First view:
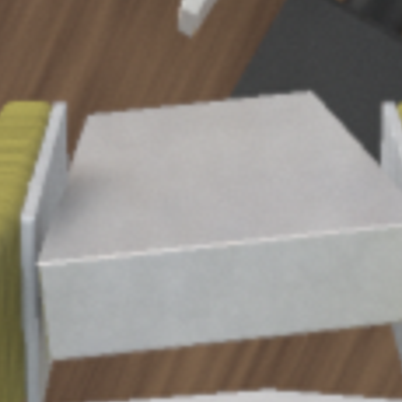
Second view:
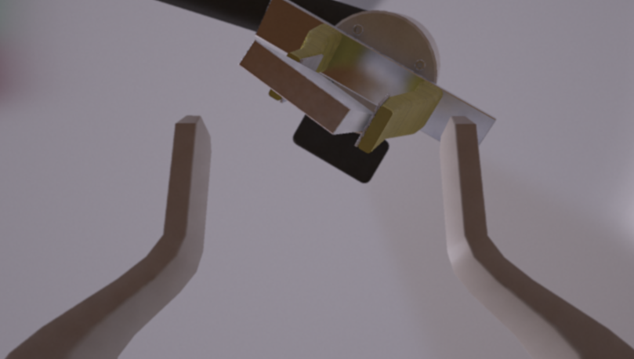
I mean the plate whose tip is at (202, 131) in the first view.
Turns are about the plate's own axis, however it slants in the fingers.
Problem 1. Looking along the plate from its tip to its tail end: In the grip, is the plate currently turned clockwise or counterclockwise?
Clockwise

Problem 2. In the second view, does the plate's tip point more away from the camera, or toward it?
Toward

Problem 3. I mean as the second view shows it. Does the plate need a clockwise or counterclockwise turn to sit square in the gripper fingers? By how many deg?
5.9° counterclockwise

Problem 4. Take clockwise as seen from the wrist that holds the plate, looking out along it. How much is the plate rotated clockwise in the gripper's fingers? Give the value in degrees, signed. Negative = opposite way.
-5.9

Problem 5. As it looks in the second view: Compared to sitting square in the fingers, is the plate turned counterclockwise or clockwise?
Clockwise
